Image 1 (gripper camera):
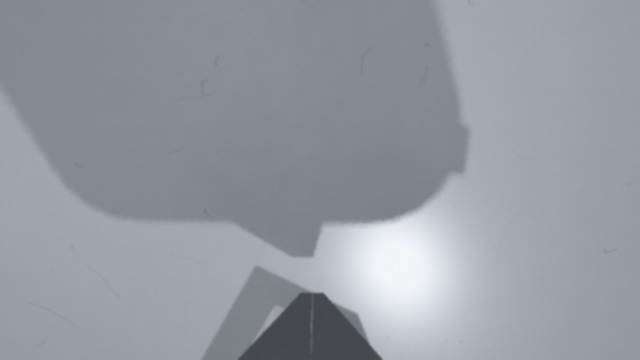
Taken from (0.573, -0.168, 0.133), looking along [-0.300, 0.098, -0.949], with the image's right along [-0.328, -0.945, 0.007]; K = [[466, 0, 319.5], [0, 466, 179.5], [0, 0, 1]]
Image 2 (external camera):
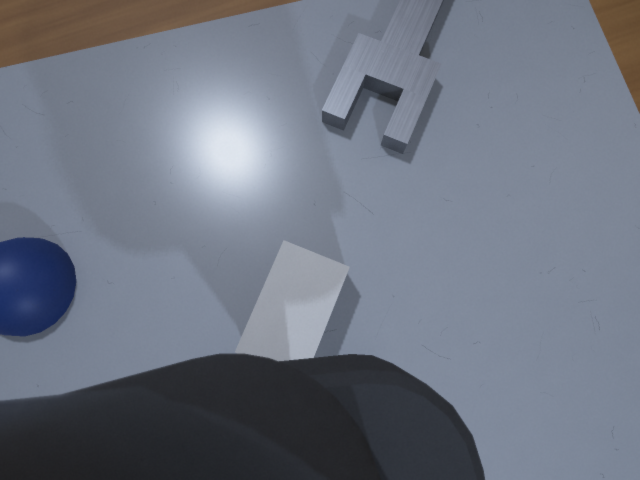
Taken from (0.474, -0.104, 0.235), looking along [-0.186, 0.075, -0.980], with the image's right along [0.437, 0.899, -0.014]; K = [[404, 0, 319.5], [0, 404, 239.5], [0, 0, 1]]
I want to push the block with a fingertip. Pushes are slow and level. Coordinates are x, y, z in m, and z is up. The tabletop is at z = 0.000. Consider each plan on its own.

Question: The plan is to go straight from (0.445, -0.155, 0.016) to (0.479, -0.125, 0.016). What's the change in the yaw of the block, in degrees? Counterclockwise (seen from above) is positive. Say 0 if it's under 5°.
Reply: 44

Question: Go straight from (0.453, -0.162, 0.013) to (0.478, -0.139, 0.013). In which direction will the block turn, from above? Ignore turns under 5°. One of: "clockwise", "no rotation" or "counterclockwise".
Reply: counterclockwise

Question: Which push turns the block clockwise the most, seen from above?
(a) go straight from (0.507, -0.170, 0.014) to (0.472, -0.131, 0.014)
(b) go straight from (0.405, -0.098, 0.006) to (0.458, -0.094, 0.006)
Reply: (b)
